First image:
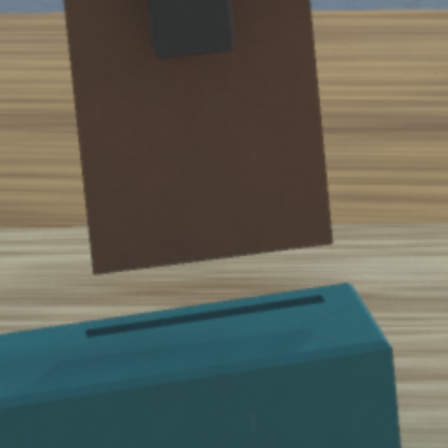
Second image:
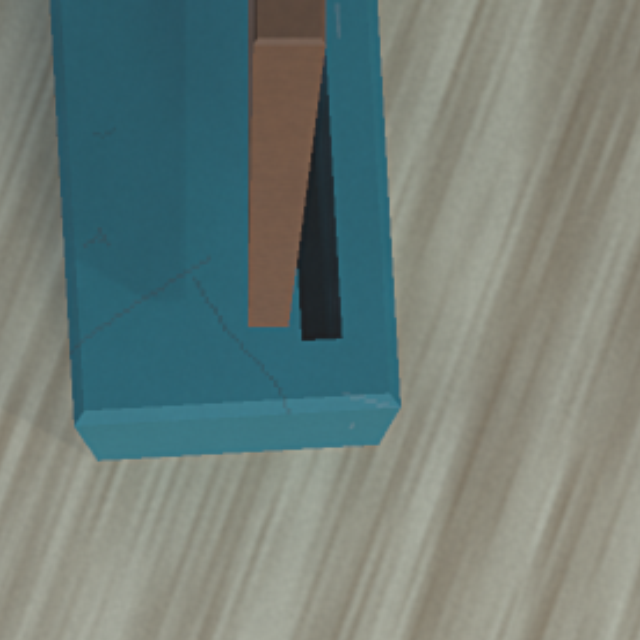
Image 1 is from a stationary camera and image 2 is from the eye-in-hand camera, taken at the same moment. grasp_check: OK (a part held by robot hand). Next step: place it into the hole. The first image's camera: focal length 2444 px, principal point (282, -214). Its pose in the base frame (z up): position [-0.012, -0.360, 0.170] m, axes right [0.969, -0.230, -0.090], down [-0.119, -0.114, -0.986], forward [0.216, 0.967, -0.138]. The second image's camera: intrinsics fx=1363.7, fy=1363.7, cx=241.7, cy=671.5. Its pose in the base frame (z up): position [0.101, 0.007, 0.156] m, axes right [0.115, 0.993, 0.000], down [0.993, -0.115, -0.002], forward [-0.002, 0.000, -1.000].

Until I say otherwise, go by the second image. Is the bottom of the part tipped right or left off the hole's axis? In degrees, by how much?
0°
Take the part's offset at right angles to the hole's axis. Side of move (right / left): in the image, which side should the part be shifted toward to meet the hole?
Right
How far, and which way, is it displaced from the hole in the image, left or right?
3.9 mm left
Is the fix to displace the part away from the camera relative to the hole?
Yes
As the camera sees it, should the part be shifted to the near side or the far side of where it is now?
the far side
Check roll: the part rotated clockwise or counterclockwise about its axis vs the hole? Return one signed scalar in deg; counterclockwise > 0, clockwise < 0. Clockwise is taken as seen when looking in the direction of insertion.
-3
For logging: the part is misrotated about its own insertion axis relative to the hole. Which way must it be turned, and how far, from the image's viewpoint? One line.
counterclockwise 3 degrees
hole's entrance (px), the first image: (205, 316)
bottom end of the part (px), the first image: (212, 256)
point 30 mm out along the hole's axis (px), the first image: (188, 138)
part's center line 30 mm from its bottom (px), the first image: (194, 76)
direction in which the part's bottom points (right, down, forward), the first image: [0.09, 0.99, 0.14]
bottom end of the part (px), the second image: (268, 95)
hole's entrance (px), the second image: (309, 126)
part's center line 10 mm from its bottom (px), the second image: (270, 40)
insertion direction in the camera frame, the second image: [0.00, 0.00, 1.00]
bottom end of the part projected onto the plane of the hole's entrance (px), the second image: (265, 147)
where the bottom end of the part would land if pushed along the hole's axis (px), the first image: (219, 322)
